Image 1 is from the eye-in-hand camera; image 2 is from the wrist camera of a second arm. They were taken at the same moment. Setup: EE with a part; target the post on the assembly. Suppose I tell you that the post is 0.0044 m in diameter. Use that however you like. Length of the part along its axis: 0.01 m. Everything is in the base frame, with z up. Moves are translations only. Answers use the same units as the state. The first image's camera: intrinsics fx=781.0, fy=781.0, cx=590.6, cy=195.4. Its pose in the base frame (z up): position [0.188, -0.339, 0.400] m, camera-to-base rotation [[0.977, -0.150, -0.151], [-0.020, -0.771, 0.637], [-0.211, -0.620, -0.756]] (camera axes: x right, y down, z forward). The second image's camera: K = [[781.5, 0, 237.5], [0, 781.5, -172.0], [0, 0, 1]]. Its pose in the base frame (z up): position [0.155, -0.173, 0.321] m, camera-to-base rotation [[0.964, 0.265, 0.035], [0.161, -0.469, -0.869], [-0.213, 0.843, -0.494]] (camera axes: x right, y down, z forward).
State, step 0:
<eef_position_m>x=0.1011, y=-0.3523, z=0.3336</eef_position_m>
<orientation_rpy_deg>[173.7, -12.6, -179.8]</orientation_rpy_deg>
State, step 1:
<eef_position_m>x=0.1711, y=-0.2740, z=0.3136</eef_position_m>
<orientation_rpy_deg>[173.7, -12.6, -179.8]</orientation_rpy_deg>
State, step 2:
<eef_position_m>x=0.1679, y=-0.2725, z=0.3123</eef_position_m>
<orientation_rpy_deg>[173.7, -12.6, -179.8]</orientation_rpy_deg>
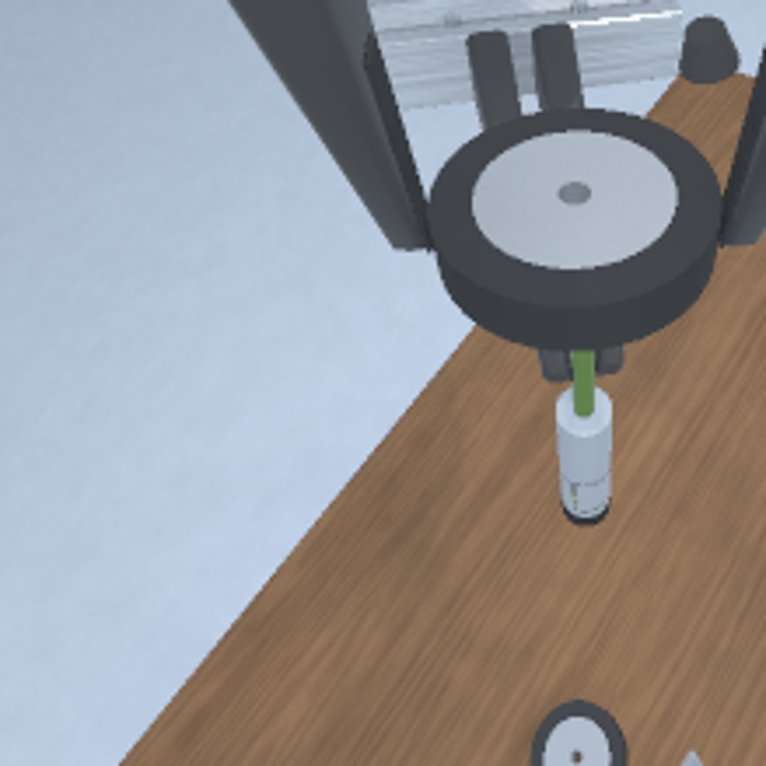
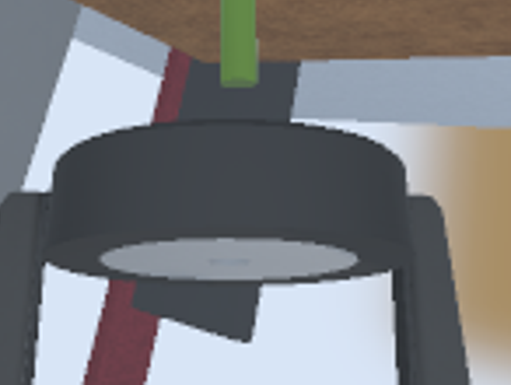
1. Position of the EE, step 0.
x=0.1011, y=-0.3523, z=0.3336

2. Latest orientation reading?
[173.7, -12.6, -179.8]
